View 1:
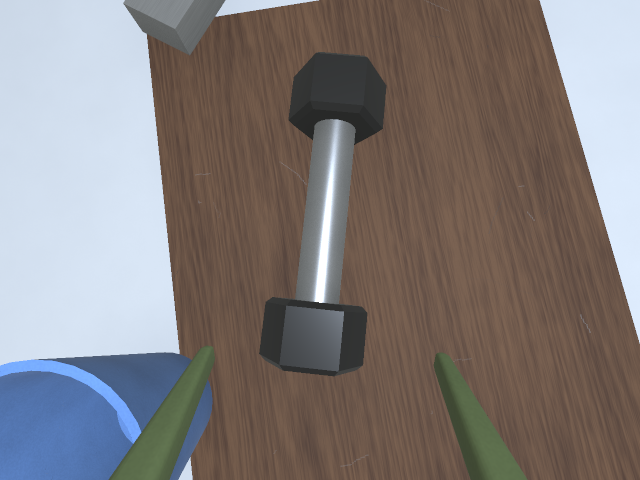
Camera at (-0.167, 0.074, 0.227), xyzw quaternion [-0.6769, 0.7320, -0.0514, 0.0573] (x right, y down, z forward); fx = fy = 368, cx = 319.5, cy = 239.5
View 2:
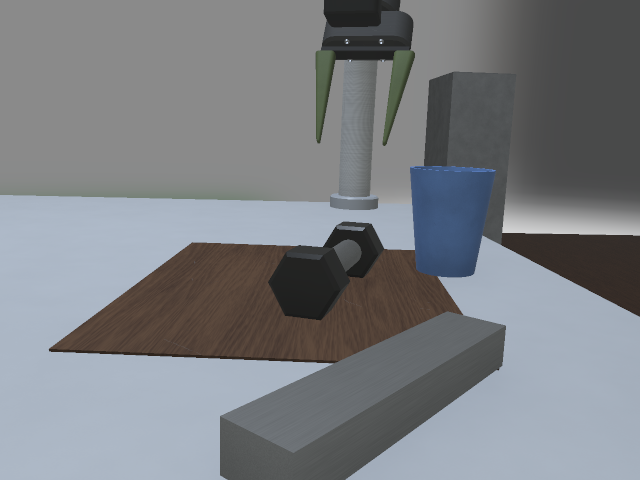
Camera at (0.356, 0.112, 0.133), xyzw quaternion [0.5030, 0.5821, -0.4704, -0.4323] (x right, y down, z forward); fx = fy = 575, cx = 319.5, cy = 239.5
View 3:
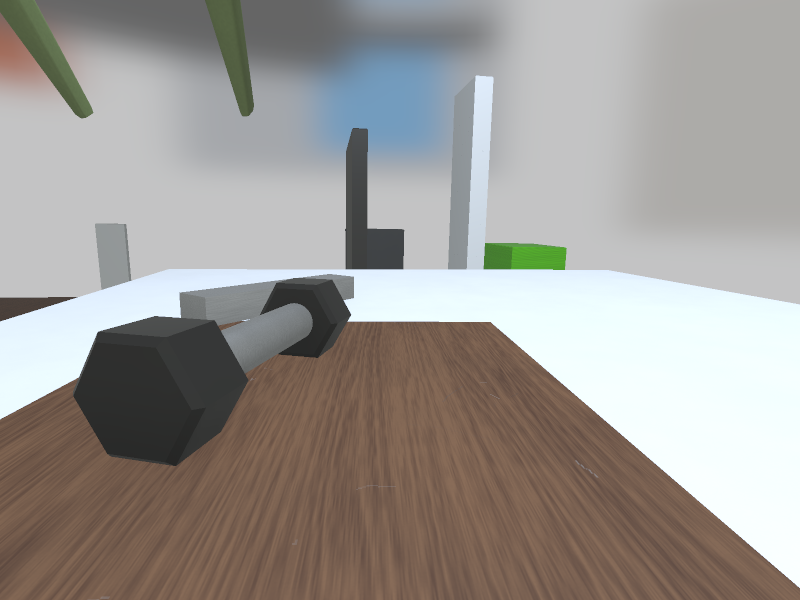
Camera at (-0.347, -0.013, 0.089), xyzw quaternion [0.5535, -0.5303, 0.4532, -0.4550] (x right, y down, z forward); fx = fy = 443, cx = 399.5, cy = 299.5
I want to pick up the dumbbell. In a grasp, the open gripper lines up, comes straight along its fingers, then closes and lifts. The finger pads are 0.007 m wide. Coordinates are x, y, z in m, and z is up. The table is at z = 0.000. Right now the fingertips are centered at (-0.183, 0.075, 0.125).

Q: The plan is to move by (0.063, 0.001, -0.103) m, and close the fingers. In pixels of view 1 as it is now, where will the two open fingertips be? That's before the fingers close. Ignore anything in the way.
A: (263, 212) and (366, 215)

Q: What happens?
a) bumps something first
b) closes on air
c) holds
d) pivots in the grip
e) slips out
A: c

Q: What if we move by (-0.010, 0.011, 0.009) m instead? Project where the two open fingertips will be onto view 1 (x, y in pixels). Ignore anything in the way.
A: (158, 404) and (404, 412)

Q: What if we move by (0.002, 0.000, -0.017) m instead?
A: (229, 338) and (418, 344)
